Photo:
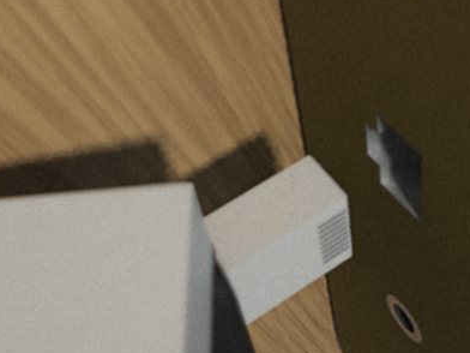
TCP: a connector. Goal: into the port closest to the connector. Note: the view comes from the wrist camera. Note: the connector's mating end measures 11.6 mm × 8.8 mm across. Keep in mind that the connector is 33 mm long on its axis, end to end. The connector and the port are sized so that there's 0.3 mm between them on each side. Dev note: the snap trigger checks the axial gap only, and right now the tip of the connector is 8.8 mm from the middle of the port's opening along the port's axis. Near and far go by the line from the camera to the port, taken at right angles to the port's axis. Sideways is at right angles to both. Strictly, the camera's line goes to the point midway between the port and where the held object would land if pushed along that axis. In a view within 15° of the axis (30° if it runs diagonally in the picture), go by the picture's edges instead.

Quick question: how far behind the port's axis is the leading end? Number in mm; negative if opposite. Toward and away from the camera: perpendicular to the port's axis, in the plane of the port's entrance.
+0.4

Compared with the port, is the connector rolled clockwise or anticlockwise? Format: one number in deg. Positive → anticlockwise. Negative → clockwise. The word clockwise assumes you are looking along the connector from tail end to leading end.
-1

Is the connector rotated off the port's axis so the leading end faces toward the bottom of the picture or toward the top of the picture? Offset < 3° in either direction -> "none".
none
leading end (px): [332, 205]
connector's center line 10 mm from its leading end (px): [256, 253]
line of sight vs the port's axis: 67°
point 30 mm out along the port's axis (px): [166, 317]
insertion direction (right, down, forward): [0.85, -0.45, 0.27]
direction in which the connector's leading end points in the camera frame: [0.85, -0.45, 0.27]
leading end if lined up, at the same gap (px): [336, 209]
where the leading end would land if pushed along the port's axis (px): [395, 165]
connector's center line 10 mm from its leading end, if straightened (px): [256, 253]
